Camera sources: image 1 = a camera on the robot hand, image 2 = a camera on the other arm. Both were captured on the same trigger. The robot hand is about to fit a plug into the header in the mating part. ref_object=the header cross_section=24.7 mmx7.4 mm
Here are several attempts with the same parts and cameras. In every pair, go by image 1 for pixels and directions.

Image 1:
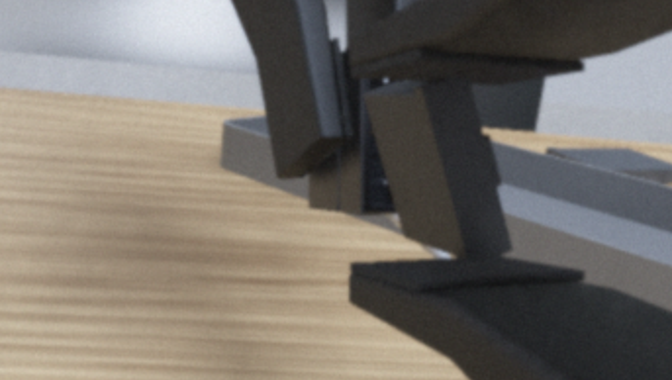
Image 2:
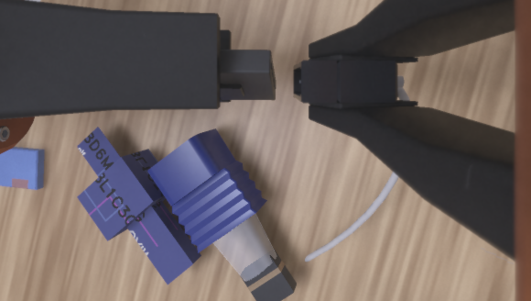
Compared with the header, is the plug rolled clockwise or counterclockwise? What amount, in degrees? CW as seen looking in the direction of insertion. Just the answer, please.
Counterclockwise, 20 deg
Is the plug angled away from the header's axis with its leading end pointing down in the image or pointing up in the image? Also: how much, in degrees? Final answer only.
Up, 5 deg
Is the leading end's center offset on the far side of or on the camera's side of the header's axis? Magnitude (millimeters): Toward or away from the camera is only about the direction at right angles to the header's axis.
Camera's side, 1.6 mm
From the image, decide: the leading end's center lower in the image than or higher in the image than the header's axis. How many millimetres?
Lower, 4.9 mm
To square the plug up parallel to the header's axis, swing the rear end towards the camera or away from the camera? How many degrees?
Away, 1 deg
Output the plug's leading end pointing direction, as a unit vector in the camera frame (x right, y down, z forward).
[-0.38, -0.08, 0.92]

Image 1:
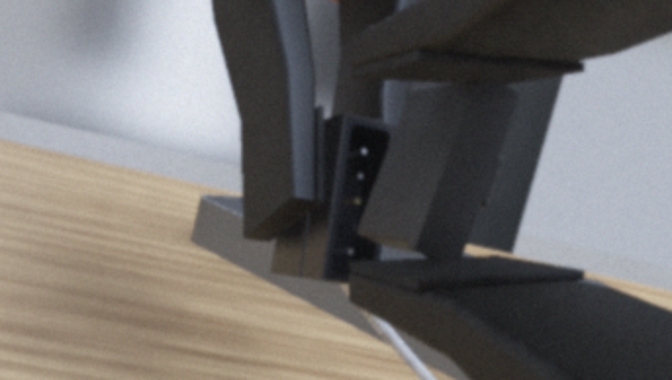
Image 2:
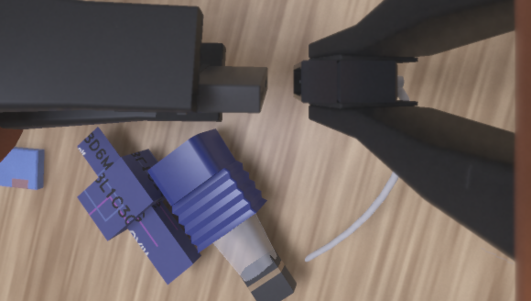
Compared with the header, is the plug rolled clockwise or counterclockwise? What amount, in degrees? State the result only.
Clockwise, 13 deg
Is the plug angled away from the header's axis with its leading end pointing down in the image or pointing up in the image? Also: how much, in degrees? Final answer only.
Up, 4 deg
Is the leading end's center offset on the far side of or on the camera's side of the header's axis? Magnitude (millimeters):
Far side, 2.8 mm
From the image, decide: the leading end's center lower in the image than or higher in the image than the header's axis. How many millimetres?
Higher, 4.5 mm
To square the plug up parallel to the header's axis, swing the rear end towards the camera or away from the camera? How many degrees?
Away, 2 deg
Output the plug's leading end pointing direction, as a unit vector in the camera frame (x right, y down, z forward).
[-0.39, 0.01, 0.92]
